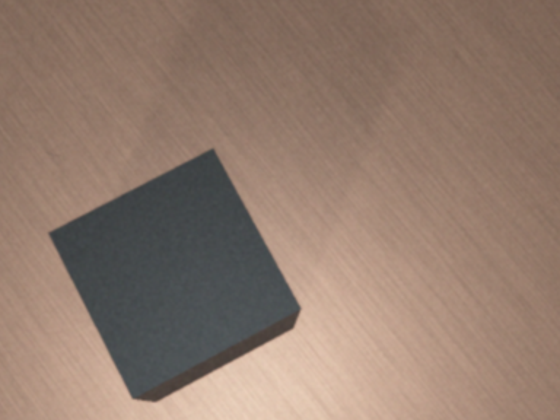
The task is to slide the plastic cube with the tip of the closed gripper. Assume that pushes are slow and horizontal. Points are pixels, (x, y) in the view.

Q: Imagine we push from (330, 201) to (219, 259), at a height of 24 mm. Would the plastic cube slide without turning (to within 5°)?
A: Yes.
